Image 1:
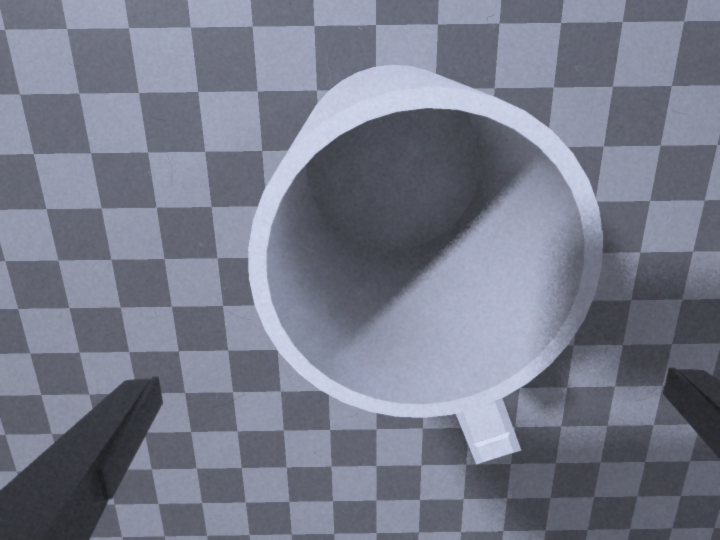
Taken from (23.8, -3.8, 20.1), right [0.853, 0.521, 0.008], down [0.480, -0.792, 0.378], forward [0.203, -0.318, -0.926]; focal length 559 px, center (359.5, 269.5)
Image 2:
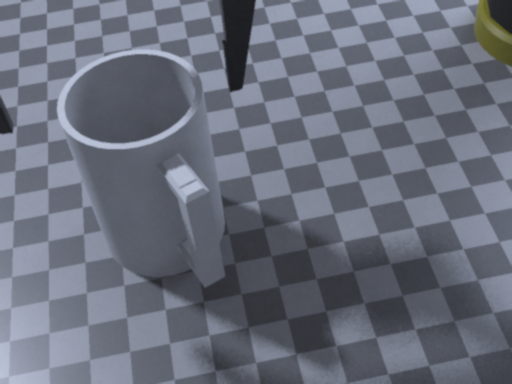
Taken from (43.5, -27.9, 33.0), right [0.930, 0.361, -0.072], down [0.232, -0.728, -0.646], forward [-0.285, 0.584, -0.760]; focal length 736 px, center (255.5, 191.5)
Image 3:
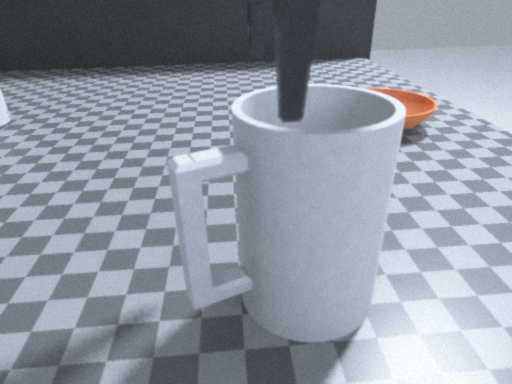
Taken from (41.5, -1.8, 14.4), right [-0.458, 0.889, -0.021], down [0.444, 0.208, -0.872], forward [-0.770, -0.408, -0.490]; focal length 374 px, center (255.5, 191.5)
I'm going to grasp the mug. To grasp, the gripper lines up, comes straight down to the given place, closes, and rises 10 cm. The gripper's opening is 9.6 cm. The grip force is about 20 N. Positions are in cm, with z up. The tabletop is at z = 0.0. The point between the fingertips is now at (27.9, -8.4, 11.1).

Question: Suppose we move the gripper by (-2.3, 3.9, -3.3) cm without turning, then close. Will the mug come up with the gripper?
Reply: No

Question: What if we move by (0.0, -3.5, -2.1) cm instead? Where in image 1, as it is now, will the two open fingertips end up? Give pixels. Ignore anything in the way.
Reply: (132, 440) and (522, 433)

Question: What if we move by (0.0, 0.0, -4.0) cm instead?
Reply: (211, 300) and (585, 293)

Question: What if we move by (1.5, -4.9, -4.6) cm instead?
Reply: (188, 442) and (508, 436)

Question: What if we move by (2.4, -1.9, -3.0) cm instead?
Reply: (252, 415) and (620, 408)

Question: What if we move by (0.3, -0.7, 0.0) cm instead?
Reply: (162, 420) and (652, 412)

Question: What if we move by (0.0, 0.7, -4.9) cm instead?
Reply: (231, 264) and (589, 258)

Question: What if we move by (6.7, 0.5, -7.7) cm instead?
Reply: (422, 335) and (704, 330)
